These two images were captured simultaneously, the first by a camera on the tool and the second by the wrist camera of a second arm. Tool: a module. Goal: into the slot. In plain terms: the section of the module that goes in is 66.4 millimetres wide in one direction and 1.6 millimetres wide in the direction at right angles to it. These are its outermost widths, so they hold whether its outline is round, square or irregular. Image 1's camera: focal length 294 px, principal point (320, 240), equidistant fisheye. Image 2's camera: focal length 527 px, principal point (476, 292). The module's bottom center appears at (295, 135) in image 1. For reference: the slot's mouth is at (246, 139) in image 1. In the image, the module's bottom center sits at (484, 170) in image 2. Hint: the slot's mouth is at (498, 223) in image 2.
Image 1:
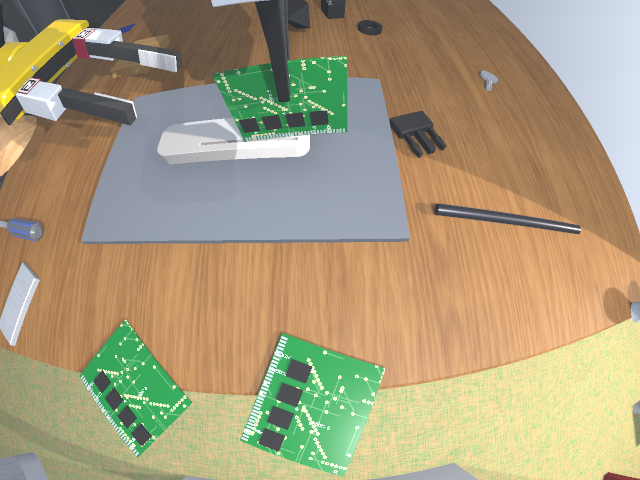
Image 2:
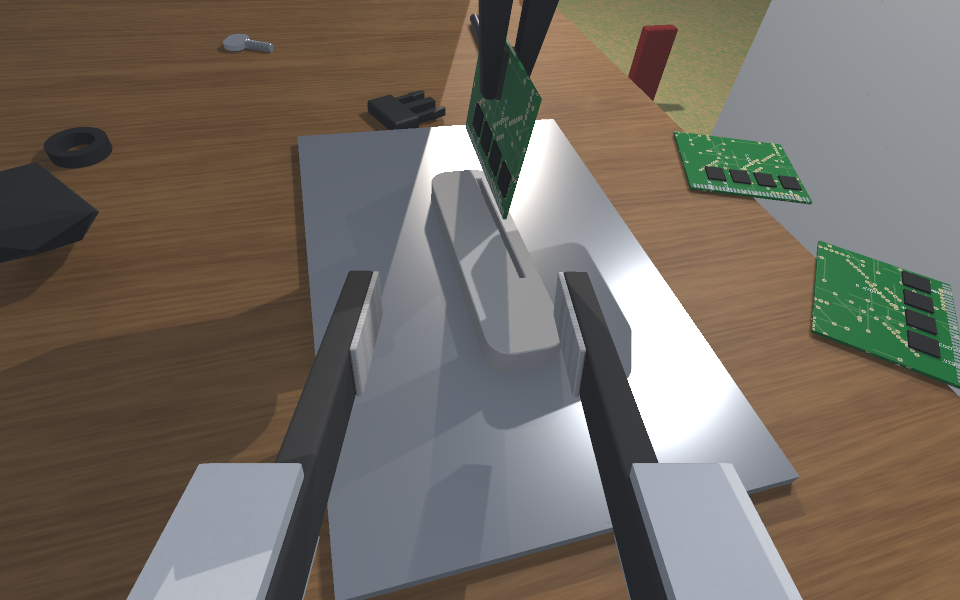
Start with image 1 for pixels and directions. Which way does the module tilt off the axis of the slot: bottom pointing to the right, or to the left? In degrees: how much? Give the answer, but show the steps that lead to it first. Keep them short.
Bottom at (295, 135)
20 mm back along its center line: (289, 114)
If it were straight, that would be at (293, 112)
The difference has a component of 3.7 px to the left
At about 1.72 px/mm, that's 3.7 / 1.72 = 2.2 mm
Its upper end leans asin(2.2 / 20) = 6° that way, so its bottom points to the right
So: right, 6°

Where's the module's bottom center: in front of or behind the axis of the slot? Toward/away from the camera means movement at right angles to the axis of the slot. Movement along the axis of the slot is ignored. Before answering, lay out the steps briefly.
Image 1: bottom at (295, 135), slot at (246, 139)
Image 2: bottom at (484, 170), slot at (498, 223)
Let g be the gap along the axis, d the offset away from image 1's camera, and s the offset to the right in image 1
s ≈ 31.3 mm
In image 1 it looks -5.7 mm out along the axis: 0.68 g + 0.72 d - 0.08 s = -5.7
In image 2 it looks 23.7 mm out along the axis: 0.77 g - 0.36 d + 0.52 s = 23.7
Solving: g = 5.2 mm, d = -9.4 mm
So: in front

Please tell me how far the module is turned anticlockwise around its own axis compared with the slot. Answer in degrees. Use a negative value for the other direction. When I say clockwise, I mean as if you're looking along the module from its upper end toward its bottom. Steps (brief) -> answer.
Across its bottom, its midline runs from (246, 140) to (345, 131)
Matched to the slot, that would run from (246, 139) to (345, 131)
So it's rolled about 1° anticlockwise
So: 1

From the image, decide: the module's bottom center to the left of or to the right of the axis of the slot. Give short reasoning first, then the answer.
Bottom at (295, 135), slot at (246, 139)
Gap along the axis ≈ 5.2 mm
Pushed straight in, it lands at (295, 140)
Its miss has a component of 47.9 px to the right
Scale that way ≈ 1.53 px/mm
Offset = 47.9 / 1.53 = 31.3 mm
So: right

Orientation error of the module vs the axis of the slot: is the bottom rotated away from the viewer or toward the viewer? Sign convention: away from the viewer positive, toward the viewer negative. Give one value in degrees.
3

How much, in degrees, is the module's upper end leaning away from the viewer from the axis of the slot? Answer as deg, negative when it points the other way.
-3
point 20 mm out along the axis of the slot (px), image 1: (240, 119)
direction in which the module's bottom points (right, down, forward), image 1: [0.08, 0.30, 0.95]
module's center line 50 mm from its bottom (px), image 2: (506, 71)
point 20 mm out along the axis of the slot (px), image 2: (503, 185)
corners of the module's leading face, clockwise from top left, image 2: (465, 129), (468, 129), (505, 217), (502, 217)
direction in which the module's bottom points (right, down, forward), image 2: [-0.17, 0.61, 0.77]
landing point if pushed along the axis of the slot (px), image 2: (483, 179)

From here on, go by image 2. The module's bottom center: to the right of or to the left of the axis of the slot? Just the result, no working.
left

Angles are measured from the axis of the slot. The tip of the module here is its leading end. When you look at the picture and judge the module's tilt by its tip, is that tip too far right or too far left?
The tip is too far left.

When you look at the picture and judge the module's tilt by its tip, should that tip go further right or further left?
The tip should go further right.
